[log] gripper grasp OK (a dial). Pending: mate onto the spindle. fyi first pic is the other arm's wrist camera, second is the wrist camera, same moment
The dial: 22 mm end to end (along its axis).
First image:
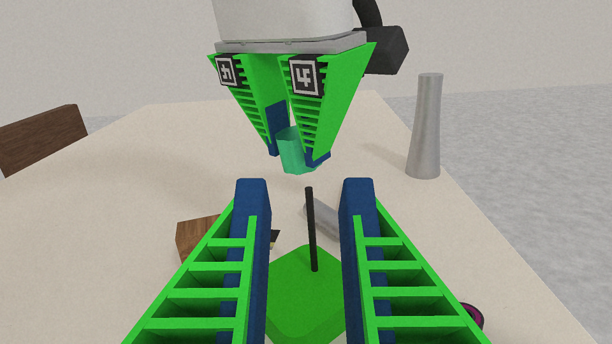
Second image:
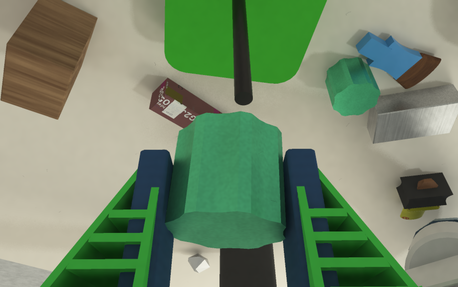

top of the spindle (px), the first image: [308, 188]
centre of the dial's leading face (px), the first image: [302, 165]
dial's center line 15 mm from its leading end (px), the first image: [297, 143]
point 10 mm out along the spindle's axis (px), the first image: [307, 174]
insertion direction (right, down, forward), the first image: [0.07, 0.90, 0.42]
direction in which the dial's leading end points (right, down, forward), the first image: [0.19, 0.87, 0.46]
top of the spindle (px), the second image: [243, 98]
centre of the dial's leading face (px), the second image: [230, 142]
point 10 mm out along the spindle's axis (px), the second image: [245, 125]
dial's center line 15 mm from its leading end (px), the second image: [227, 199]
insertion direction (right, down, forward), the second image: [-0.01, -0.78, 0.63]
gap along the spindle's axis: 15.4 mm
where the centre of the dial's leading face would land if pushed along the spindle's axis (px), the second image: [230, 98]
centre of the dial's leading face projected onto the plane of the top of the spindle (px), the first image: [304, 186]

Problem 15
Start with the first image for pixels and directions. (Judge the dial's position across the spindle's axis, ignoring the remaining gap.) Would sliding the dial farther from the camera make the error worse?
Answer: Yes

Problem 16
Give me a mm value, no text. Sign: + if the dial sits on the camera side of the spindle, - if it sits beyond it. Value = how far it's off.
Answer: -2.6

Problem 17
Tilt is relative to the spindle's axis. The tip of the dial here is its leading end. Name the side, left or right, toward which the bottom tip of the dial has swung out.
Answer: right

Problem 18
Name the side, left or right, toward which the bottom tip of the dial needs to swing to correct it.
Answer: left

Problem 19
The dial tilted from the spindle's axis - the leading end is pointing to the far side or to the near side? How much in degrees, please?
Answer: 2.6° to the far side

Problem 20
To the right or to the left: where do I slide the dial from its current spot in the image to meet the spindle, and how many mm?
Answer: To the right, 2.7 mm
